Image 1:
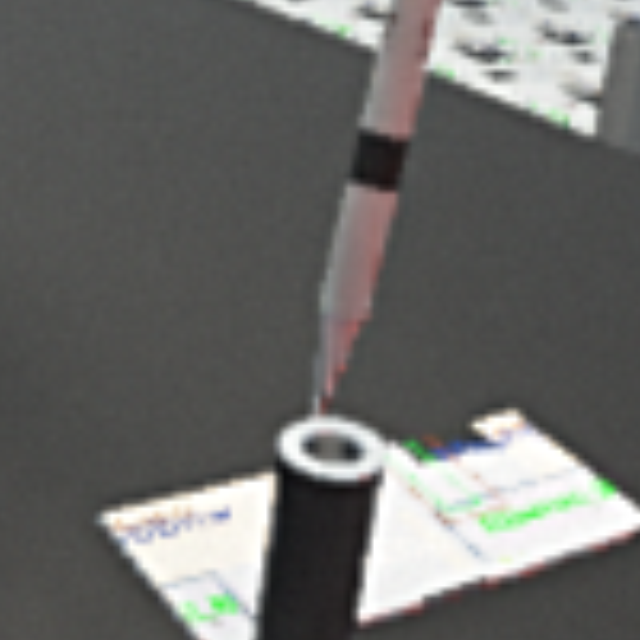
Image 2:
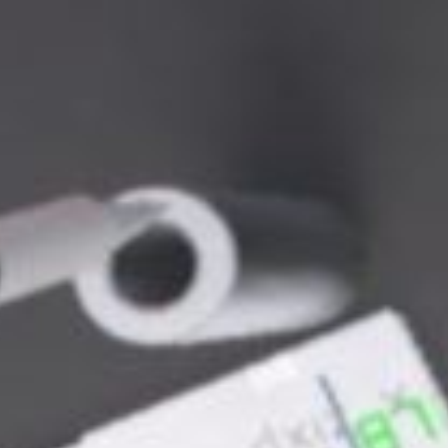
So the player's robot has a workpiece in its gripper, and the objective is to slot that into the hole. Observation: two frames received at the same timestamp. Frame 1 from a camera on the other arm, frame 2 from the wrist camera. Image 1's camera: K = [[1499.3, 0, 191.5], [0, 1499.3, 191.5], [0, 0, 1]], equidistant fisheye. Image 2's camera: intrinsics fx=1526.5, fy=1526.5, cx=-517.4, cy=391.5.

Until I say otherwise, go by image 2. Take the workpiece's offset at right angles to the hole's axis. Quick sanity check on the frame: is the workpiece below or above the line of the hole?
Above
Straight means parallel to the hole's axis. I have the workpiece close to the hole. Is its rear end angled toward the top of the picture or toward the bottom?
Bottom
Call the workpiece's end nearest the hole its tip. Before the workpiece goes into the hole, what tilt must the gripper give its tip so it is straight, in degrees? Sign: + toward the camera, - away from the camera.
-7°
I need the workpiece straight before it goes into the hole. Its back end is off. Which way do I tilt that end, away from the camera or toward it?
Toward the camera.
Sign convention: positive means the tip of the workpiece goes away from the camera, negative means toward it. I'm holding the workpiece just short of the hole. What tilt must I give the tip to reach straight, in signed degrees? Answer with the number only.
7
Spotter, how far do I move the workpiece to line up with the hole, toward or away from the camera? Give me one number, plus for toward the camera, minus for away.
-5.0 mm
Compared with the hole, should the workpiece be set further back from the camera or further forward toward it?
Further back
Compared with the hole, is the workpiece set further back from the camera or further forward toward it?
Further forward
